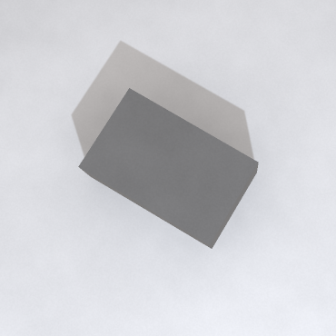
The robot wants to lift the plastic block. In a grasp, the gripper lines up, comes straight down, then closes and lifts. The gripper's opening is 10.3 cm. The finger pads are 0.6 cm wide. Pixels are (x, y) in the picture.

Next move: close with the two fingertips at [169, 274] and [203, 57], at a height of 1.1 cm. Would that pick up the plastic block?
Yes
